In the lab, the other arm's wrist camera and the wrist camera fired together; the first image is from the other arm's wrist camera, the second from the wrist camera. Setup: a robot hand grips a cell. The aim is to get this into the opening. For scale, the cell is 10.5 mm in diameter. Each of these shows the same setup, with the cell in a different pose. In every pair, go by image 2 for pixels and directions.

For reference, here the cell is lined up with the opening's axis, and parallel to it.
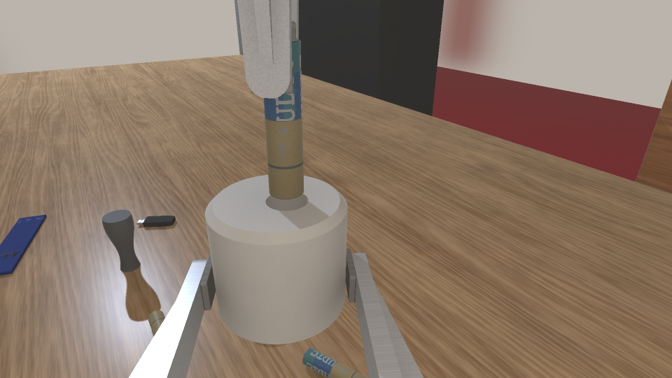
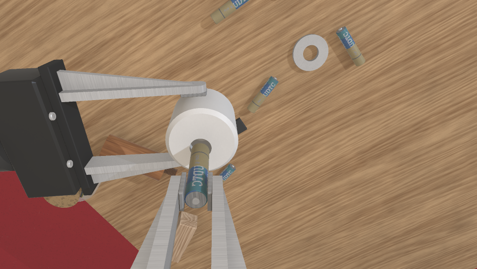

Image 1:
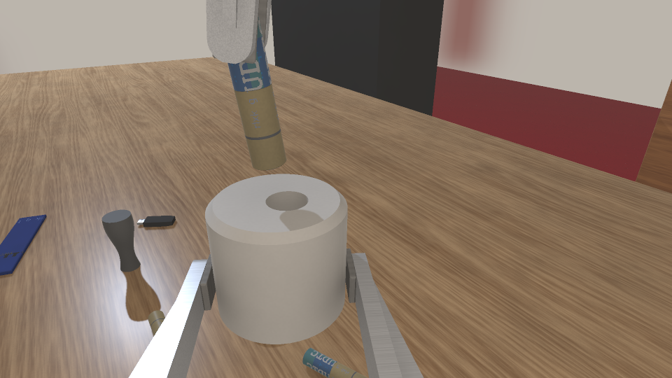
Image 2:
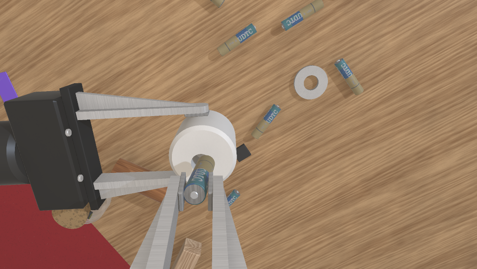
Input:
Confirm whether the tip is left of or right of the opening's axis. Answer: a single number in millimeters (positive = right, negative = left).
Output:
3
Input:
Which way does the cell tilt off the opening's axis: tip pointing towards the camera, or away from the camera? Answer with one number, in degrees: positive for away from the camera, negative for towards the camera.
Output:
7
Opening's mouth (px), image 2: [201, 163]
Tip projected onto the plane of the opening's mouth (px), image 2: [207, 155]

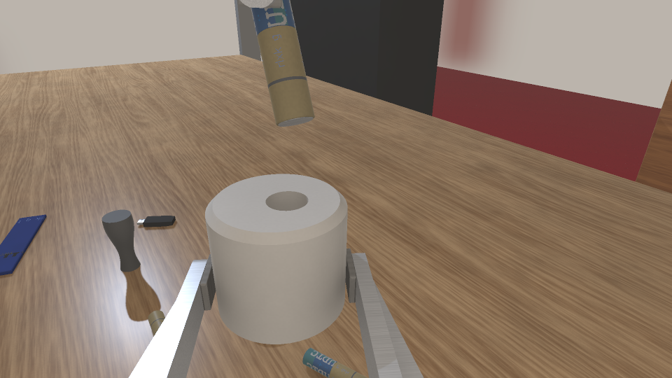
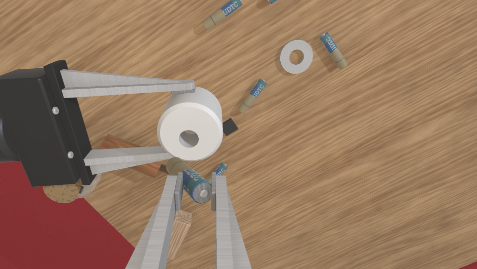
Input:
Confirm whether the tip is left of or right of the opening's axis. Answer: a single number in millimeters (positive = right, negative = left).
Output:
-5
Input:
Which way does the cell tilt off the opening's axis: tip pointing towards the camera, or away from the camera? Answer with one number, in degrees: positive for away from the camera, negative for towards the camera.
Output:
19
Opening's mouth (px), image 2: [188, 139]
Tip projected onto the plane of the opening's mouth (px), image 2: [179, 144]

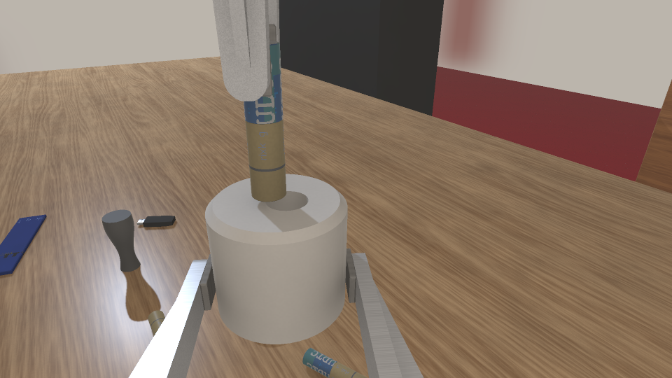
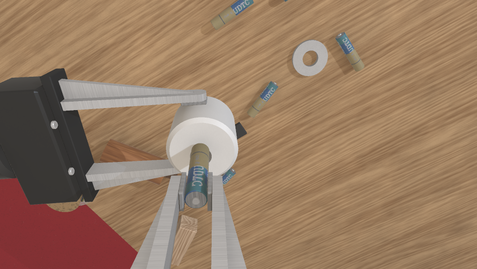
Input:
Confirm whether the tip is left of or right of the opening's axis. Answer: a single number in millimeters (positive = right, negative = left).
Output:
-1
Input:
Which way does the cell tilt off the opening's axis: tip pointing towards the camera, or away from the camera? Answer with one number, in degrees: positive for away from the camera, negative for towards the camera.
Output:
0
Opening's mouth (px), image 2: [200, 156]
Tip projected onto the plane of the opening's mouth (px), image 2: [200, 148]

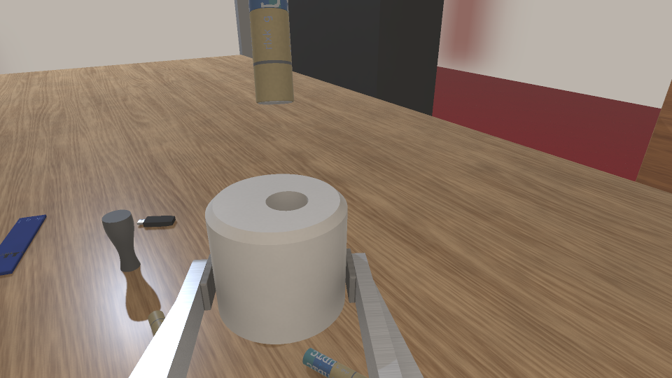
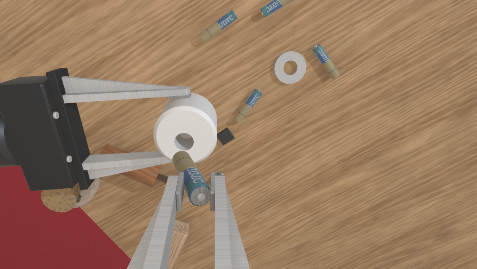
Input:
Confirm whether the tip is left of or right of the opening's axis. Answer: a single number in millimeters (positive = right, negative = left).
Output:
1
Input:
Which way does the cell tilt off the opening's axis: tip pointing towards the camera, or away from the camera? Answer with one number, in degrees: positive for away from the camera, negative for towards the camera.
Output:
8
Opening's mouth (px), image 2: [184, 141]
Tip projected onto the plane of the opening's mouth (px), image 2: [185, 138]
